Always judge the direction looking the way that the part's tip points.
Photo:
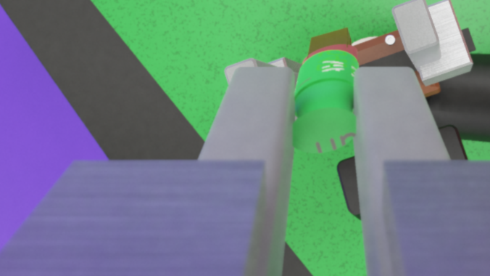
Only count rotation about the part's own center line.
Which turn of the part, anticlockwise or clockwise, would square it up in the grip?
clockwise
